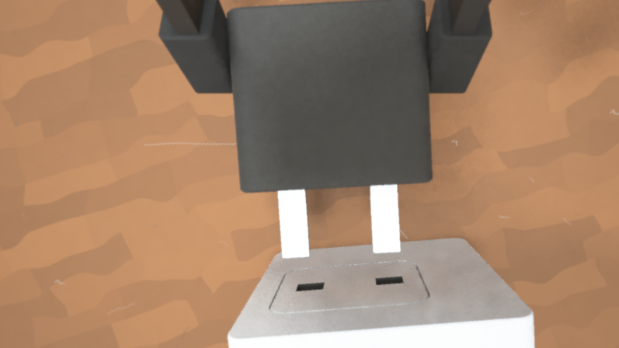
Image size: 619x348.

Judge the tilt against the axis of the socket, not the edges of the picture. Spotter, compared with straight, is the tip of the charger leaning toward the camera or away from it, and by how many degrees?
Toward the camera, 1.7°

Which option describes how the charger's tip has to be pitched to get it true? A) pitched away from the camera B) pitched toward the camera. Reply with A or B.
A

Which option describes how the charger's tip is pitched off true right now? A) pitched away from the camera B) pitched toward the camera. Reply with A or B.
B

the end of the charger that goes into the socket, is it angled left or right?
left

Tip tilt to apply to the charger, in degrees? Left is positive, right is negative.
-1.6°

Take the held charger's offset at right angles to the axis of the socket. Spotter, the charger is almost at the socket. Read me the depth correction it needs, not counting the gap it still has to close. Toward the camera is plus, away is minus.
-12.3 mm

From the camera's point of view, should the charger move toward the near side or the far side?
Toward the far side.

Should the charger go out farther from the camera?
Yes

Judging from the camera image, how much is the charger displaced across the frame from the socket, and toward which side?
1.4 mm toward the left
